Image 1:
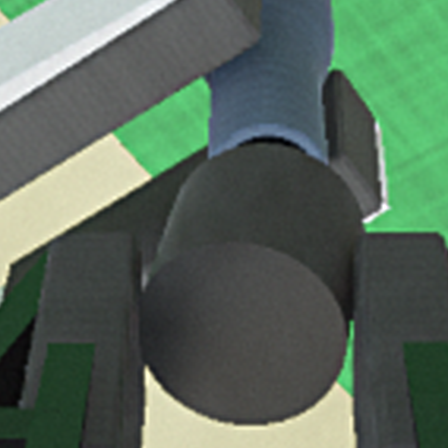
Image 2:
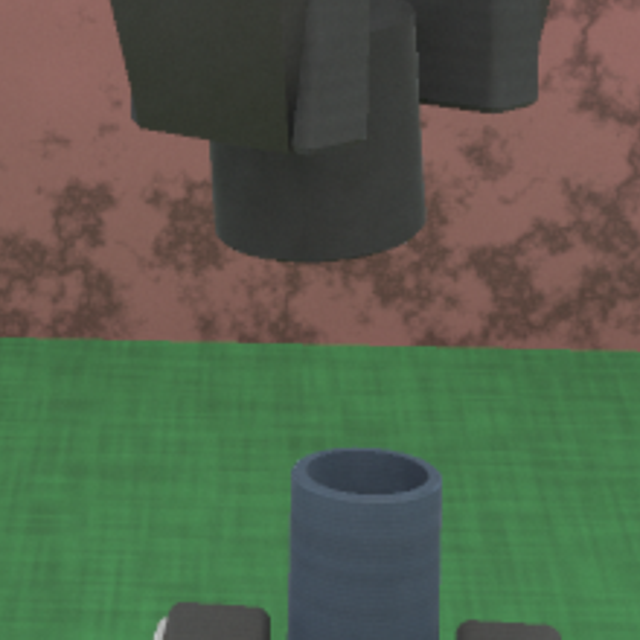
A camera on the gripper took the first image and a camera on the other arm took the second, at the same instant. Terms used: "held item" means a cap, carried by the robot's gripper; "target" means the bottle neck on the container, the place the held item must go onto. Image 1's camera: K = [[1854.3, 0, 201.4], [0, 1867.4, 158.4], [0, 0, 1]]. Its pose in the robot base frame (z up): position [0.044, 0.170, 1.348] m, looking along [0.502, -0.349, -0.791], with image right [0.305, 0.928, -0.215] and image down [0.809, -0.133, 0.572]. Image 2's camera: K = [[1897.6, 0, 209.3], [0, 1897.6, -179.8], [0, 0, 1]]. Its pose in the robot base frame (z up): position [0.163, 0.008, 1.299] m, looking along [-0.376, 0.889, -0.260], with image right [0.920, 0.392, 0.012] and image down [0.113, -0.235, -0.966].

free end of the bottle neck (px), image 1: (267,180)
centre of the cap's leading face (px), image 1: (269,229)
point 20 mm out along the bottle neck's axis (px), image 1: (271,302)
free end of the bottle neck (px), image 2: (366,472)
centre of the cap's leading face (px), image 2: (320,226)
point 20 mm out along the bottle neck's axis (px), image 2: (373,186)
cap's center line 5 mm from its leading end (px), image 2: (316,158)
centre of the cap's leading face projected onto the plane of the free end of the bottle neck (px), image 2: (314,457)
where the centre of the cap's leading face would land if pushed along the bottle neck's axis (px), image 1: (266,134)
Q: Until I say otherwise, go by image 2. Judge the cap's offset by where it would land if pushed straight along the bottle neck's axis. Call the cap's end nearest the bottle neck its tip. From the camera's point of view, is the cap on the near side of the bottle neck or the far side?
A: The far side.
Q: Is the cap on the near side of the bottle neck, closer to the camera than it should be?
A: No
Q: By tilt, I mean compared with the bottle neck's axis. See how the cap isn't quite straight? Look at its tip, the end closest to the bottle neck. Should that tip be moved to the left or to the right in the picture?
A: Left
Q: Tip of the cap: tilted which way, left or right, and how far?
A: 5° to the right
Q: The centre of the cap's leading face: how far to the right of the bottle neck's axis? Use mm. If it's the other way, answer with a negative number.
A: -3.7
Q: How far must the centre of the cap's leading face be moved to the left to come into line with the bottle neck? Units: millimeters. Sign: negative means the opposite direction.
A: -3.7
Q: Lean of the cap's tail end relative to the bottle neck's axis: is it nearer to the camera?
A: yes
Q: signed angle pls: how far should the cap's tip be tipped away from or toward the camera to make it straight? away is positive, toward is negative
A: -7°
